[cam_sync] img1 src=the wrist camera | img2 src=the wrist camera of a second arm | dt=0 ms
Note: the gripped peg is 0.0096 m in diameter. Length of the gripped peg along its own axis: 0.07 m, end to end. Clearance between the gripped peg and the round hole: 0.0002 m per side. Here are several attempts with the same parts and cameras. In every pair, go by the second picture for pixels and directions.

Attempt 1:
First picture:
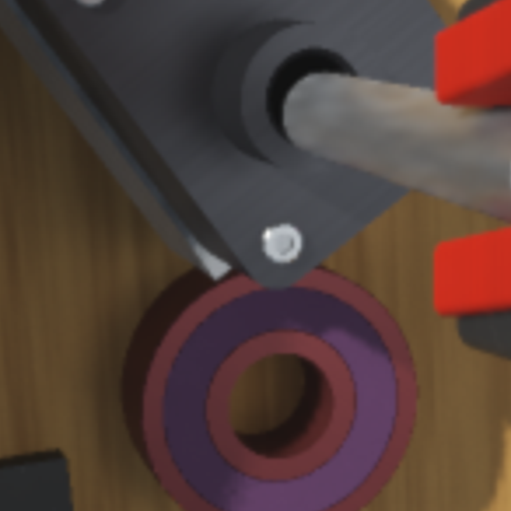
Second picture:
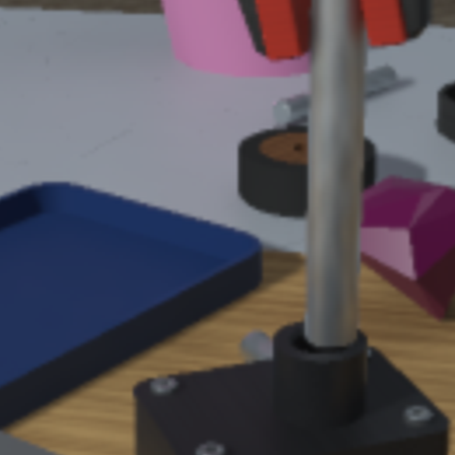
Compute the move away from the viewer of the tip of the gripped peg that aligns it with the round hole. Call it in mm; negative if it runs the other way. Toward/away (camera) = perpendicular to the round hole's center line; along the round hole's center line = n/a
-0.5
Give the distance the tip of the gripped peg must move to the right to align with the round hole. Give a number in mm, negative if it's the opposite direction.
-2.0
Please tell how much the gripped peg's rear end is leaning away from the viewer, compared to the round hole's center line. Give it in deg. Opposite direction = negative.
-1
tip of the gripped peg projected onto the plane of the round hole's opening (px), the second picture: (331, 339)

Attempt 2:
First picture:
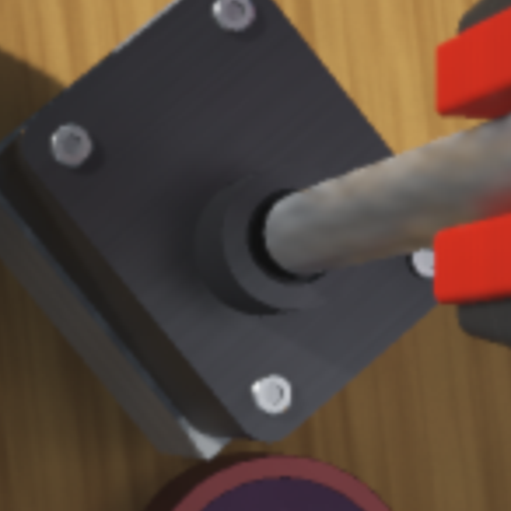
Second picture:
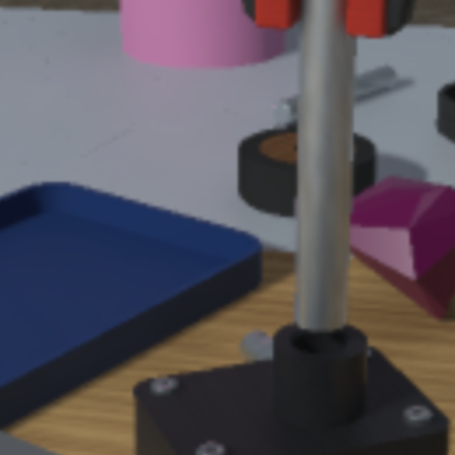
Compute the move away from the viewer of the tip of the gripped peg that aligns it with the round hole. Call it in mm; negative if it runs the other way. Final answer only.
0.0
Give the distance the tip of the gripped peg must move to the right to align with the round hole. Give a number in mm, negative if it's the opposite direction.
0.0
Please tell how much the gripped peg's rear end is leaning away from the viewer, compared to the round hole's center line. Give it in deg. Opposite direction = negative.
0
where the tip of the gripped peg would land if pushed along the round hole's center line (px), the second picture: (320, 340)

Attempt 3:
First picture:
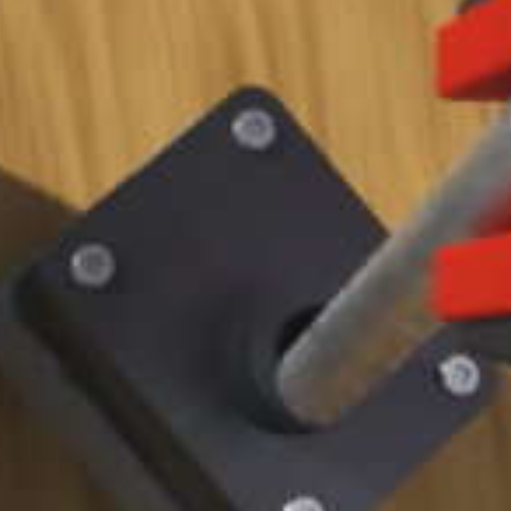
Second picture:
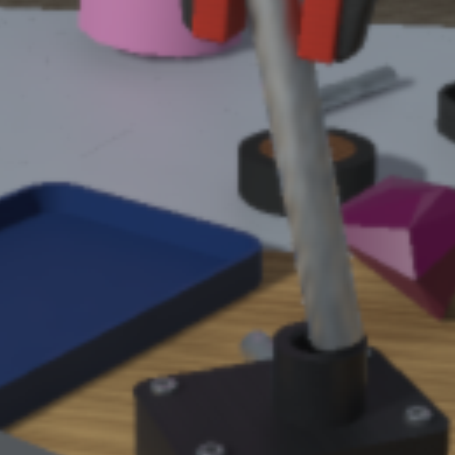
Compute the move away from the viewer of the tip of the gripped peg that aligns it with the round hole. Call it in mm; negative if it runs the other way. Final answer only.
2.4
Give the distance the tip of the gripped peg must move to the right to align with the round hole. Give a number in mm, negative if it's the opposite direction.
-3.2
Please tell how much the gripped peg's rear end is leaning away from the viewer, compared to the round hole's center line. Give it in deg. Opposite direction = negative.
3
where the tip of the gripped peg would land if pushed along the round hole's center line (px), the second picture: (337, 346)

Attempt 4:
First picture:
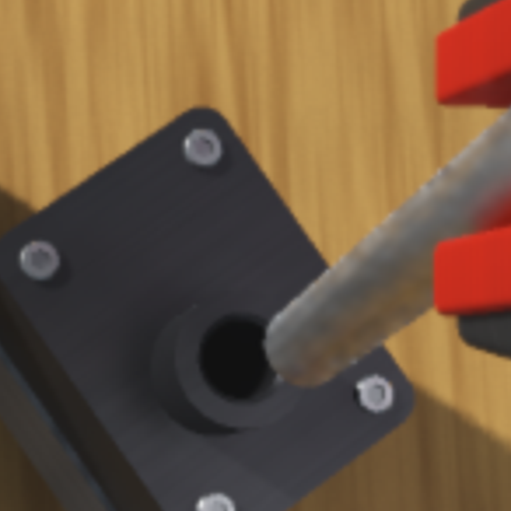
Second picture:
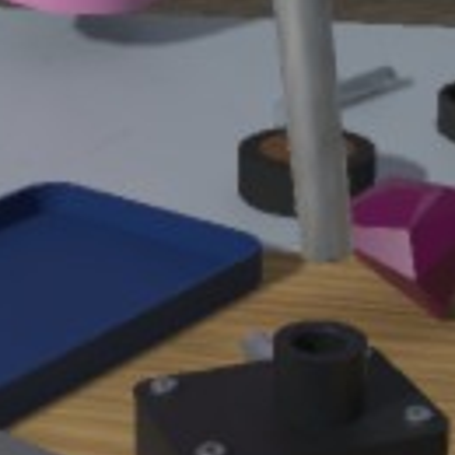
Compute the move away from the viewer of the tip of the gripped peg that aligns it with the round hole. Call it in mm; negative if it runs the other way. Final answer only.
-2.5
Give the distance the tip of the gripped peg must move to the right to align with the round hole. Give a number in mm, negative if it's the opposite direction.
-1.0
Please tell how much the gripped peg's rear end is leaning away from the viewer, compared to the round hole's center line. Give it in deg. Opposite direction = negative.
2
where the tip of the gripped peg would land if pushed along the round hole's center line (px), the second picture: (326, 334)
